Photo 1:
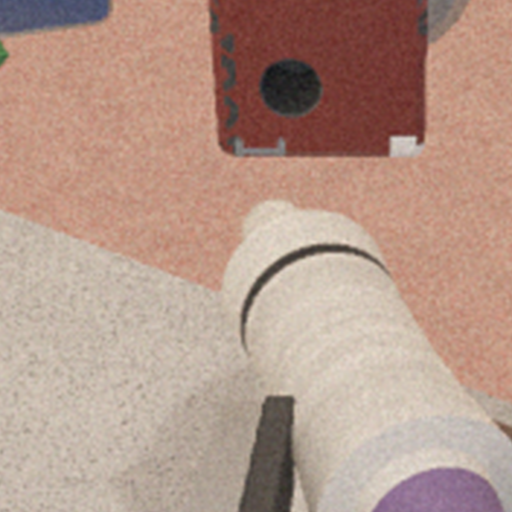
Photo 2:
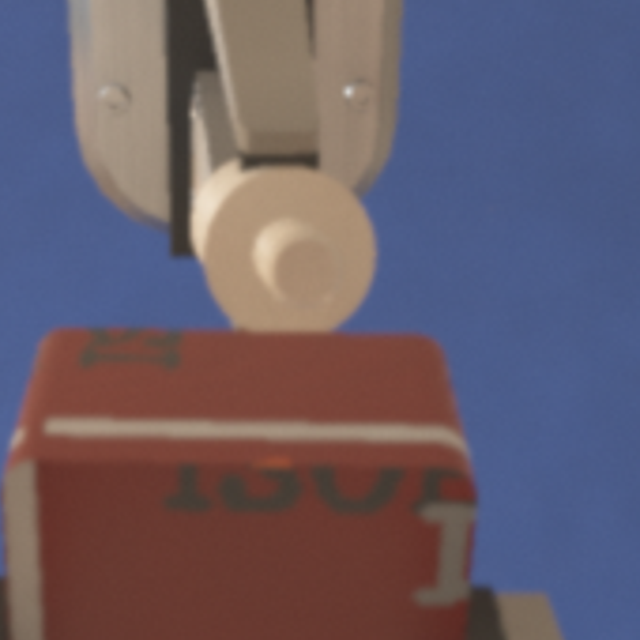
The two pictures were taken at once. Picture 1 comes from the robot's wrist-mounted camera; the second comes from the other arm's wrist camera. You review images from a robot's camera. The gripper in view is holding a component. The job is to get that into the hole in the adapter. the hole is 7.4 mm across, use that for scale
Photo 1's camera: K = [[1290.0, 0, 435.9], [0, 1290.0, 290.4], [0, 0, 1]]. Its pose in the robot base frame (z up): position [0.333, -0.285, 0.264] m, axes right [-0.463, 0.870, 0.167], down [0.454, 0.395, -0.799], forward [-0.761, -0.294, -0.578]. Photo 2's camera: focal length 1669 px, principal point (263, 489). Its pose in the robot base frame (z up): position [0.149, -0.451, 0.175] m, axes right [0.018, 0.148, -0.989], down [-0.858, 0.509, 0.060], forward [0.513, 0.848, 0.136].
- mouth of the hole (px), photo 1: (290, 88)
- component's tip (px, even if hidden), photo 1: (271, 224)
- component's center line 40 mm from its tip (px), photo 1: (379, 426)
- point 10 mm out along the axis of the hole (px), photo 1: (285, 120)
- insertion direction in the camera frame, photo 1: [-0.04, -0.51, 0.86]
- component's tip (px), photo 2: (305, 271)
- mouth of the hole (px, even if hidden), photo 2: (285, 457)
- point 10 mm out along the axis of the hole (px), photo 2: (283, 390)
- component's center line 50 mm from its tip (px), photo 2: (262, 226)
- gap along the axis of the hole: 32 mm
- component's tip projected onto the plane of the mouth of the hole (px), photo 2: (318, 455)
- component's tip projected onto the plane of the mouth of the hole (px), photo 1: (289, 104)

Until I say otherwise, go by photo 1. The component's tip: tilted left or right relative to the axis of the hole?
left

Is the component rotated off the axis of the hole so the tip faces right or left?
left

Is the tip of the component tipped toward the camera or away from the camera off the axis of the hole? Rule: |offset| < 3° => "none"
away

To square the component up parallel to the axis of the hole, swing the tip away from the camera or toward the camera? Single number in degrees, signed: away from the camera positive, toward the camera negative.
-7

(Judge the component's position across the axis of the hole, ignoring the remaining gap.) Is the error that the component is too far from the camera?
Yes

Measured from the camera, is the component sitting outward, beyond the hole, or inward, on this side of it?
Outward
